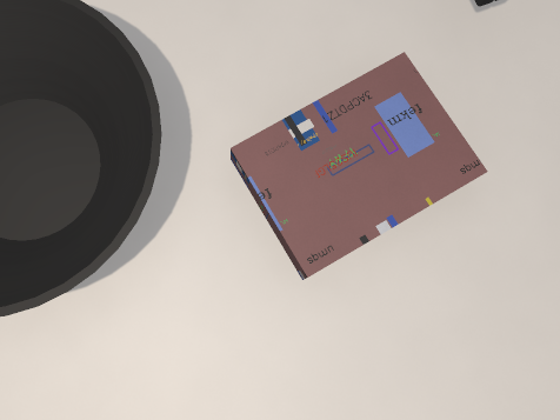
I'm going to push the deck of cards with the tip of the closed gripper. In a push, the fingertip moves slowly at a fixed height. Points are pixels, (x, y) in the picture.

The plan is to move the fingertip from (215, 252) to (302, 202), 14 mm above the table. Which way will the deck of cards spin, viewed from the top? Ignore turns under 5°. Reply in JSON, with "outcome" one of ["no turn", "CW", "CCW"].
{"outcome": "no turn"}
